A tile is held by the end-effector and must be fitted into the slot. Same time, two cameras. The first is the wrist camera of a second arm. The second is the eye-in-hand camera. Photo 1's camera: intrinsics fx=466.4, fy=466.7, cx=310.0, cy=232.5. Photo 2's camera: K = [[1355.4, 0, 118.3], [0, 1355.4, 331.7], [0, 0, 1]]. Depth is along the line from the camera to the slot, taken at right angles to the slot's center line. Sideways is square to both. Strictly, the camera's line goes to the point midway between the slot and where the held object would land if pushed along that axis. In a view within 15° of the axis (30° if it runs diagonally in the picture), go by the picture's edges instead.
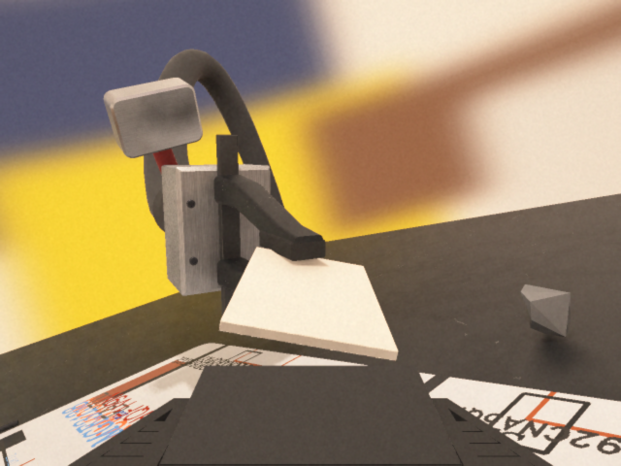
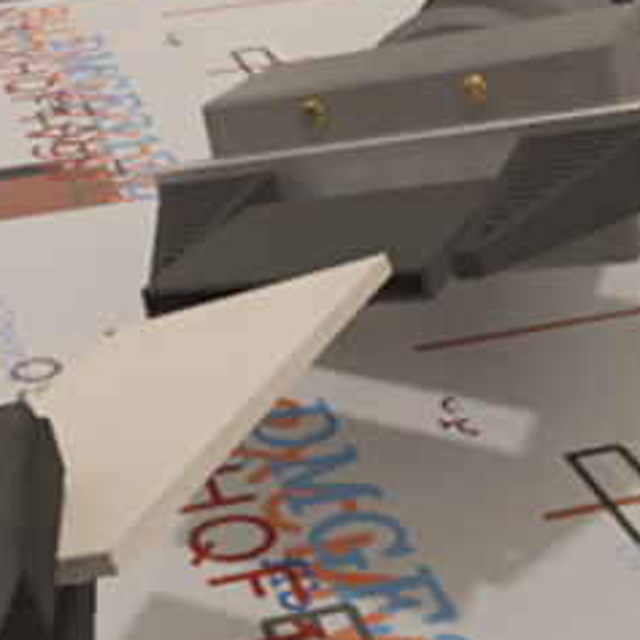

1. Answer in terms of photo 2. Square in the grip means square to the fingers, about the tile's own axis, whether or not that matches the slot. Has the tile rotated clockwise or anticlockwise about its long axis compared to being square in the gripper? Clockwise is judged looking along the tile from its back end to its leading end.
Anticlockwise

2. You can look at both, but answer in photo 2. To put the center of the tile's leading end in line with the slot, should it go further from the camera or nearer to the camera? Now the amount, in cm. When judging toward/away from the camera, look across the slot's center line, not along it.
0.2 cm further

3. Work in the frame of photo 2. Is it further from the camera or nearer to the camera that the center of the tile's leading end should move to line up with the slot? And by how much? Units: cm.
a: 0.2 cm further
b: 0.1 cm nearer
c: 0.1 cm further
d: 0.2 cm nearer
a

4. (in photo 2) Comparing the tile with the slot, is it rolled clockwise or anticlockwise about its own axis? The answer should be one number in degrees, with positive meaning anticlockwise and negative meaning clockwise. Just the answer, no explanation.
10

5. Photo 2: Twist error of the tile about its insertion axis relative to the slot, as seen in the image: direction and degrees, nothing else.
counterclockwise 10°

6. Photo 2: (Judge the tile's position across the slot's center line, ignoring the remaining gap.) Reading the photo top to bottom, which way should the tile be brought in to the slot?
Toward the bottom

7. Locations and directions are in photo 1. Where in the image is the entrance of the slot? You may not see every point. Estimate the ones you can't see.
[310, 375]

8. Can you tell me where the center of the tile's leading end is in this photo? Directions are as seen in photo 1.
[309, 341]

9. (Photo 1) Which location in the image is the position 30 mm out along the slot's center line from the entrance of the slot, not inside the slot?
[310, 326]

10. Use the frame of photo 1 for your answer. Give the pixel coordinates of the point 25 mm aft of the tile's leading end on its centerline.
[309, 307]

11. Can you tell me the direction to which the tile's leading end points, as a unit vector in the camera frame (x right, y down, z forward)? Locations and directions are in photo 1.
[0.00, 0.20, -0.98]

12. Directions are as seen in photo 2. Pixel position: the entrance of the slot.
[278, 295]

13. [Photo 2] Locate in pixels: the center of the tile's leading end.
[246, 302]

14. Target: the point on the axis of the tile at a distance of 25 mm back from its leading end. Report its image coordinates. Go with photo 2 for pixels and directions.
[177, 366]

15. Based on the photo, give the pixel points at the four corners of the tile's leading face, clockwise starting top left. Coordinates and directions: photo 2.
[118, 329], [385, 253], [392, 271], [125, 344]

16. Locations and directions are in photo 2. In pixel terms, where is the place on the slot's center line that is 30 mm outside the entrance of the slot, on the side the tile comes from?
[201, 368]

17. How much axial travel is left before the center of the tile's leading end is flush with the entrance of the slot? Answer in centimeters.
1.2 cm

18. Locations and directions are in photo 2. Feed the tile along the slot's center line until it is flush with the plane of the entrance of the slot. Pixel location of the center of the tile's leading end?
[276, 275]

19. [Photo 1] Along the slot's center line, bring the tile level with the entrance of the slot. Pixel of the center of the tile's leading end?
[308, 362]
